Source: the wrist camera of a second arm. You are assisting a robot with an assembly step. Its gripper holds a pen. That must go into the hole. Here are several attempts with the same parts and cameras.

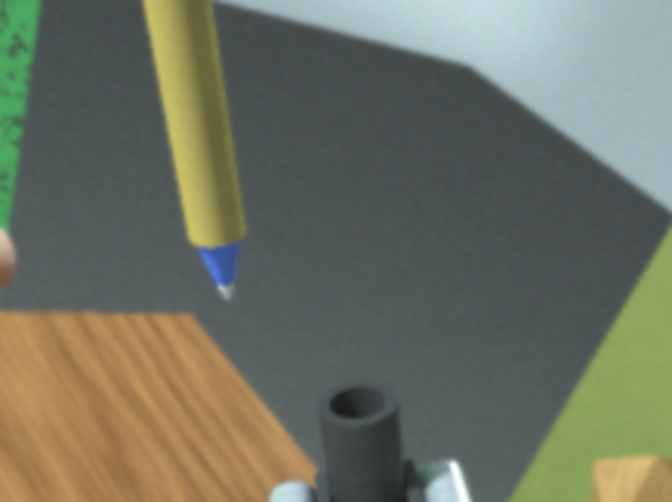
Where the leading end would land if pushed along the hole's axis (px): (244, 378)

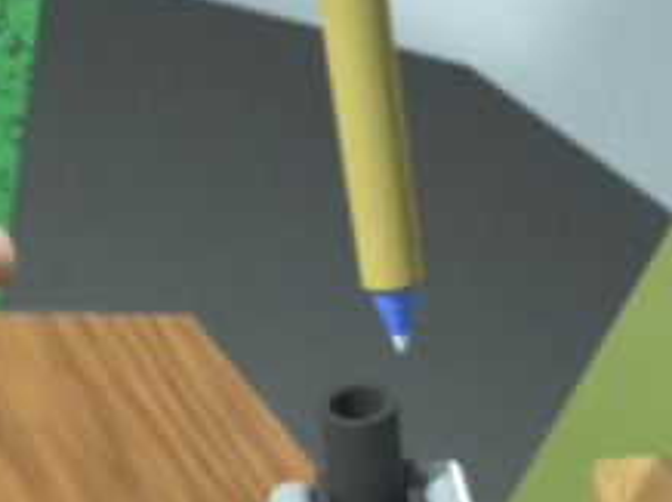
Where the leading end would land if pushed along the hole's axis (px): (407, 421)
